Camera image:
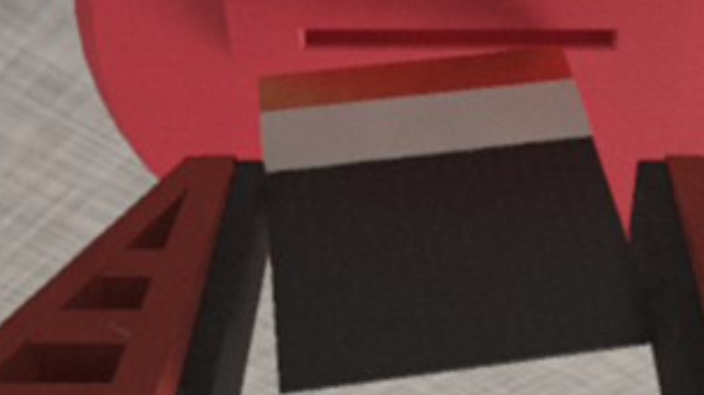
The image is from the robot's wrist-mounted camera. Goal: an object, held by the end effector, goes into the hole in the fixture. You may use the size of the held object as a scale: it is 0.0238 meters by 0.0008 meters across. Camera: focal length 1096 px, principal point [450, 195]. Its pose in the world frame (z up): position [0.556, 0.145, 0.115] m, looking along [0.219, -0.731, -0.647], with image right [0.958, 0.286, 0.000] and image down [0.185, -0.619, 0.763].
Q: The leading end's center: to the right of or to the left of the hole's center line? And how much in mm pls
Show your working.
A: Leading end at [412, 64], hole at [458, 39]
Gap along the axis ≈ 2.6 mm
Pushed straight in, it lands at [412, 43]
Its miss has a component of 45.7 px to the left
Scale that way ≈ 12.59 px/mm
Offset = 45.7 / 12.59 = 3.6 mm
Answer: left, 3.6 mm

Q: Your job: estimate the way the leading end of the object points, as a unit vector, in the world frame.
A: [-0.15, -0.06, -0.99]

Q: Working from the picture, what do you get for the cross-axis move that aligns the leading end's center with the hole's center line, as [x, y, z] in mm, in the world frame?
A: [3.4, 1.4, 0.0]

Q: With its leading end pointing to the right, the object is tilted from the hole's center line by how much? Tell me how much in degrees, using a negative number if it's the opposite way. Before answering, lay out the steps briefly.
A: Leading end at [412, 64]
20 mm back along its center line: [453, 265]
If it were straight, that would be at [404, 256]
The difference has a component of 49.1 px to the right
At about 15.28 px/mm, that's 49.1 / 15.28 = 3.2 mm
Its back end leans asin(3.2 / 20) = 9° that way, so its leading end points to the left
Answer: -9

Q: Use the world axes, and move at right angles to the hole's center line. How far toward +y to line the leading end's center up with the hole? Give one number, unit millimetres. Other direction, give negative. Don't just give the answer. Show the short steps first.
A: Move to the right ≈ 3.6 mm, along [0.96, 0.26, 0.00]
Move further from the camera ≈ -0.5 mm, along [0.26, -0.96, 0.08]
y: 3.6 × 0.26 + -0.5 × -0.96 = 1.4 mm
Answer: +1.4

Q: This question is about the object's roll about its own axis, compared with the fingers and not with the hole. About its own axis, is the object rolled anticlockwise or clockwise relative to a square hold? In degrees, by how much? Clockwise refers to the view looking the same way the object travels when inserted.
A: 0°

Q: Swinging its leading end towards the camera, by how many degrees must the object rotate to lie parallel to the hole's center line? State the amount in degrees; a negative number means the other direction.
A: -3

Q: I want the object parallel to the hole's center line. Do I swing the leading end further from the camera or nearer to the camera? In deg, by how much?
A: further, 3°

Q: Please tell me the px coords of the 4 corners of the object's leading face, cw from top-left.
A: [260, 76], [558, 45], [558, 52], [261, 83]

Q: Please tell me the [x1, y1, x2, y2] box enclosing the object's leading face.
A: [260, 45, 558, 83]

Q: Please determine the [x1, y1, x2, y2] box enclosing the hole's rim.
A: [302, 31, 614, 47]

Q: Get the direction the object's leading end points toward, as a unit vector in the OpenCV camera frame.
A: [-0.16, -0.74, 0.65]
